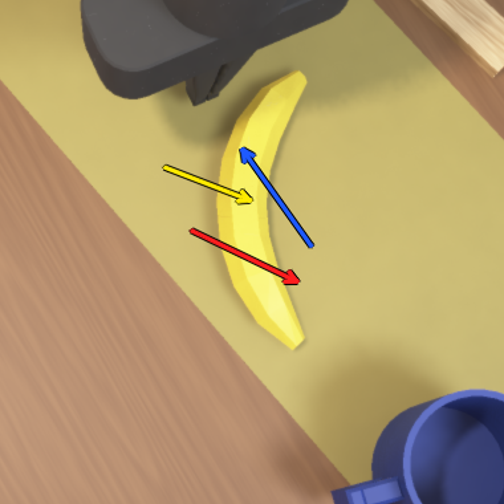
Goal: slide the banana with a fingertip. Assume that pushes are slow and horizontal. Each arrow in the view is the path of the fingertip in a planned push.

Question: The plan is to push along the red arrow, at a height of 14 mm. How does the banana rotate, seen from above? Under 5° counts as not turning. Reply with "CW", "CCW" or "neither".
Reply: CCW
